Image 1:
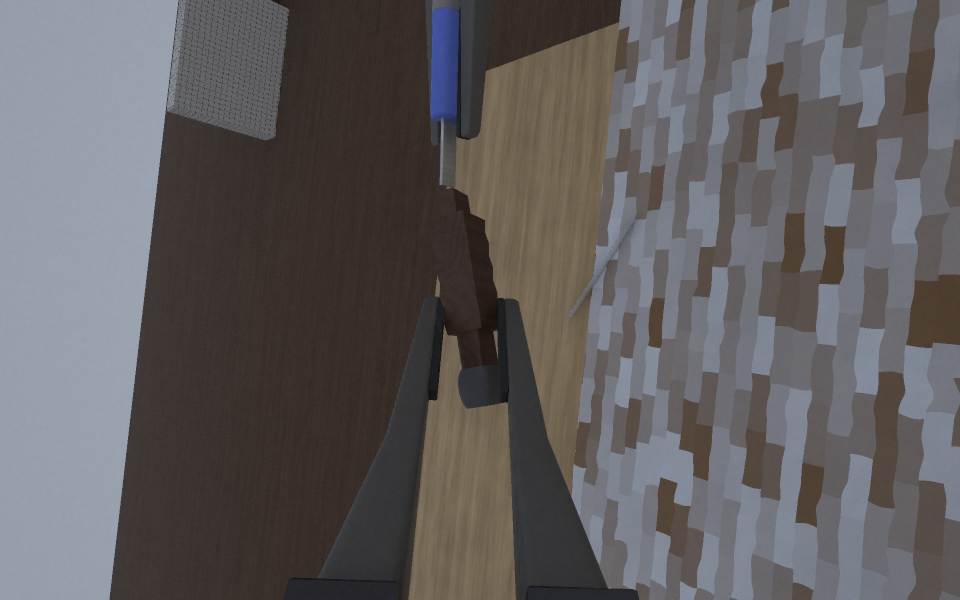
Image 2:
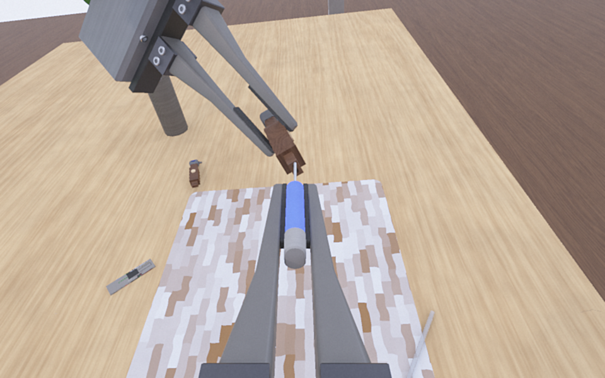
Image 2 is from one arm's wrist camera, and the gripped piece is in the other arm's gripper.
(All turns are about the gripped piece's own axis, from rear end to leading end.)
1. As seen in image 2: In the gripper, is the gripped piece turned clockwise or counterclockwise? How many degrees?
29 degrees clockwise

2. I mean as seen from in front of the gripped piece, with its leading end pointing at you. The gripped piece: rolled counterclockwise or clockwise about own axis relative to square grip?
clockwise

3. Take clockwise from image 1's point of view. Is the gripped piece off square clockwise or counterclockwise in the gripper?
counterclockwise

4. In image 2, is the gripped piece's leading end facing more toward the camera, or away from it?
toward

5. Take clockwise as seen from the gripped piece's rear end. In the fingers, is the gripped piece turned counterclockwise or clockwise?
counterclockwise
